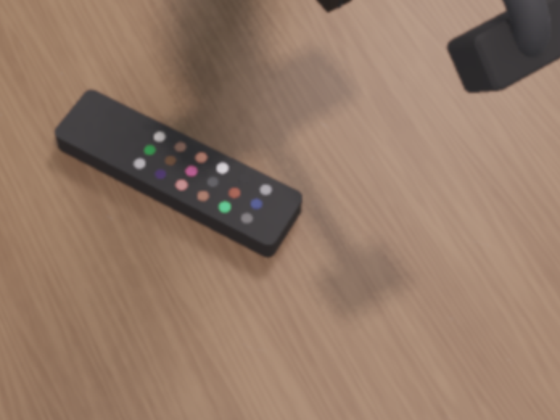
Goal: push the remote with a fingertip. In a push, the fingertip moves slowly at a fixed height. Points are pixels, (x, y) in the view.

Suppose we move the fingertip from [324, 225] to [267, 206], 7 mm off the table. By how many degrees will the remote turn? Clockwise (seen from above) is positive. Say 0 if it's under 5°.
0
